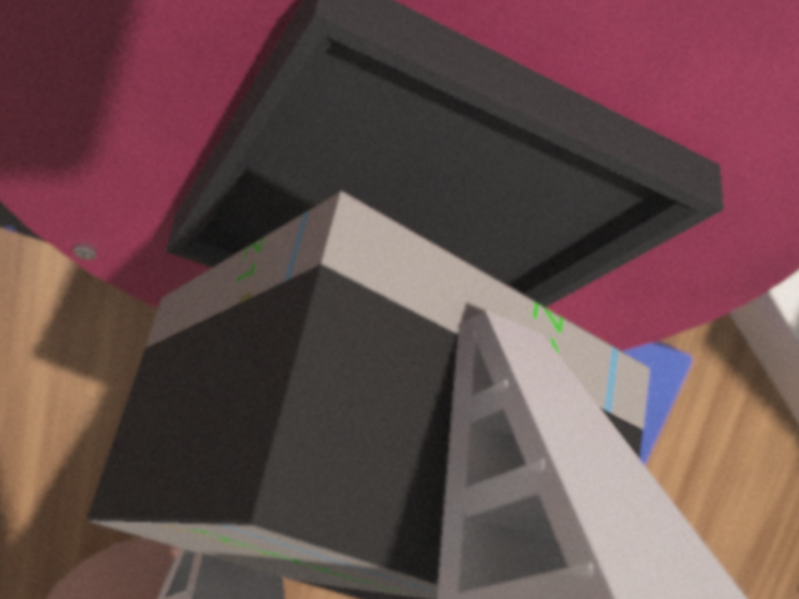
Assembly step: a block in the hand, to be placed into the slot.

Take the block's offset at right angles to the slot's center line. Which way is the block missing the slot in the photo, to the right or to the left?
It's missing it to the left.

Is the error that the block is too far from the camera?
Yes

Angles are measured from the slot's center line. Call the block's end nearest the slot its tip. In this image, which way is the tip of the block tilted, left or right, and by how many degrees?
Right, 6 degrees

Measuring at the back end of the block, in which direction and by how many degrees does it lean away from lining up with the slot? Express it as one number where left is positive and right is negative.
+6°

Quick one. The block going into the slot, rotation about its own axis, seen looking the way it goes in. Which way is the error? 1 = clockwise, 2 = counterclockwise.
1

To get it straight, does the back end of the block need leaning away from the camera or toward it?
Toward the camera

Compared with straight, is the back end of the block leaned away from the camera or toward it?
Away from the camera
